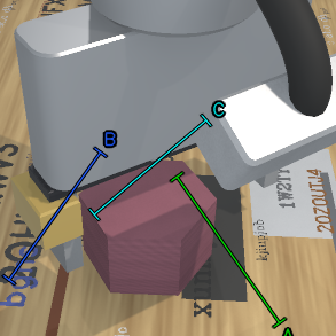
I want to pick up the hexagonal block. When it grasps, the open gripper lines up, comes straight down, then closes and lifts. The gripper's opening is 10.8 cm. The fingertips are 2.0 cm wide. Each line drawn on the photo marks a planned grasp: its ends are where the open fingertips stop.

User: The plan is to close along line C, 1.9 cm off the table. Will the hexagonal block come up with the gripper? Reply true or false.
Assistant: false
